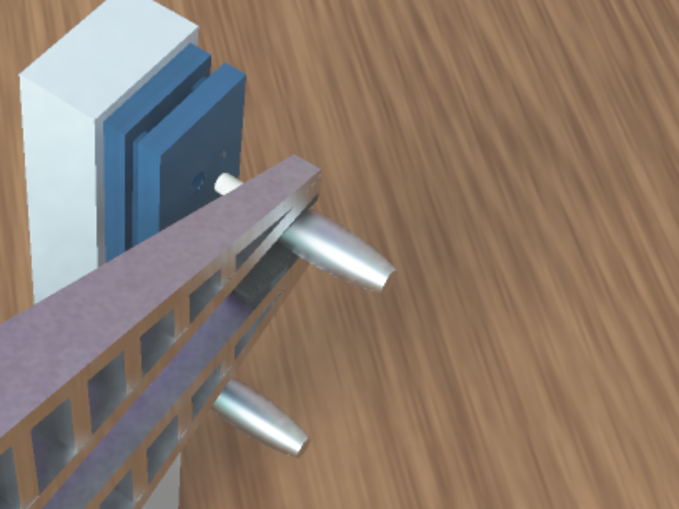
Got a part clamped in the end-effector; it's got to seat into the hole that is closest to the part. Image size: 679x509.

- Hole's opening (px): [197, 182]
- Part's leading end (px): [221, 181]
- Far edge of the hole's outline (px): [201, 185]
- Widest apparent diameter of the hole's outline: 24 px
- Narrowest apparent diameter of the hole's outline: 9 px
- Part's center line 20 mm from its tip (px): [319, 240]
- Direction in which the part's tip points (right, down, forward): [-0.74, -0.43, 0.51]
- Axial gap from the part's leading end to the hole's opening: 3 mm
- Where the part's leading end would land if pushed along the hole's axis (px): [206, 172]
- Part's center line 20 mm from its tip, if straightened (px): [321, 242]

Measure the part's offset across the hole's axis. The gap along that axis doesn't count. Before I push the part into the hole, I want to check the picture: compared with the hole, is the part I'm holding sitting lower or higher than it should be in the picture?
higher

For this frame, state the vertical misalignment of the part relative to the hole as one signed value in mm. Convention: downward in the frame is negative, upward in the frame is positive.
+2 mm

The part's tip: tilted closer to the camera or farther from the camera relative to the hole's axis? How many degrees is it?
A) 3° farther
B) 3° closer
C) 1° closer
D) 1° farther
A

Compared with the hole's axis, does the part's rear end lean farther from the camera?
No
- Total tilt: 3°
